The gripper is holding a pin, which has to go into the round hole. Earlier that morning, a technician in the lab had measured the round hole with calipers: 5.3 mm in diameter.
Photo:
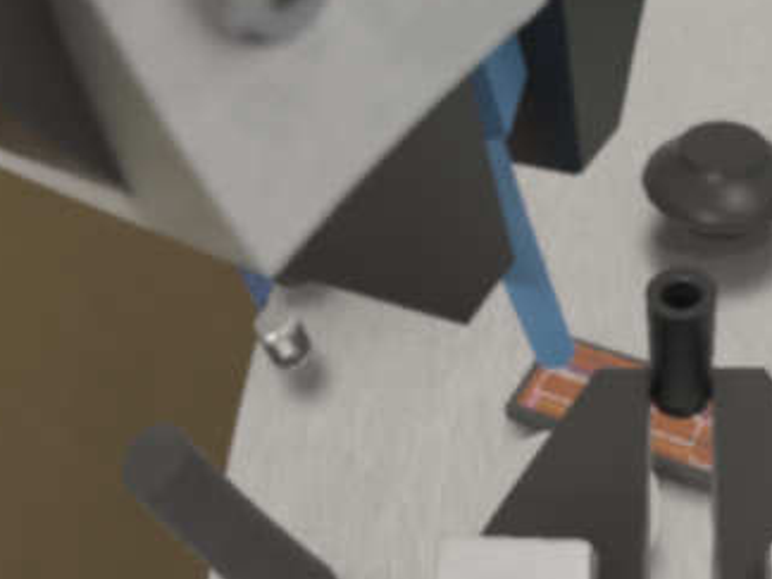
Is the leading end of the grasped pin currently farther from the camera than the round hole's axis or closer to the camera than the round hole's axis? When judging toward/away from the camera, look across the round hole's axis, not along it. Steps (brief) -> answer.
Tip at (555, 352), round hole at (681, 292)
Gap along the axis ≈ 4.5 mm
Pushed straight in, it lands at (560, 376)
Its miss has a component of 72.1 px closer to the camera
Scale that way ≈ 6.0 px/mm
Offset = 72.1 / 6.0 = 12.0 mm
So: closer
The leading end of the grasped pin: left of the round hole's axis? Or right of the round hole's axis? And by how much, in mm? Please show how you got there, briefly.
Tip at (555, 352), round hole at (681, 292)
Gap along the axis ≈ 4.5 mm
Pushed straight in, it lands at (560, 376)
Its miss has a component of 128.5 px left
Scale that way ≈ 7.98 px/mm
Offset = 128.5 / 7.98 = 16.1 mm
So: 16.1 mm left
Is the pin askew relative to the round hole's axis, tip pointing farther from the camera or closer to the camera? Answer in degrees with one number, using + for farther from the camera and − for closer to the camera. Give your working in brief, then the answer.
Tip at (555, 352)
10 mm back along its center line: (533, 296)
If it were straight, that would be at (542, 291)
The difference has a component of 3.6 px closer to the camera
At about 6.82 px/mm, that's 3.6 / 6.82 = 0.5 mm
Its back end leans asin(0.5 / 10) = 3° that way, so its tip points farther from the camera
So: 3
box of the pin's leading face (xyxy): [535, 336, 575, 369]
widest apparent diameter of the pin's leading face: 41 px
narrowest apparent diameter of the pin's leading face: 32 px
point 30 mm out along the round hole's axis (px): (681, 91)
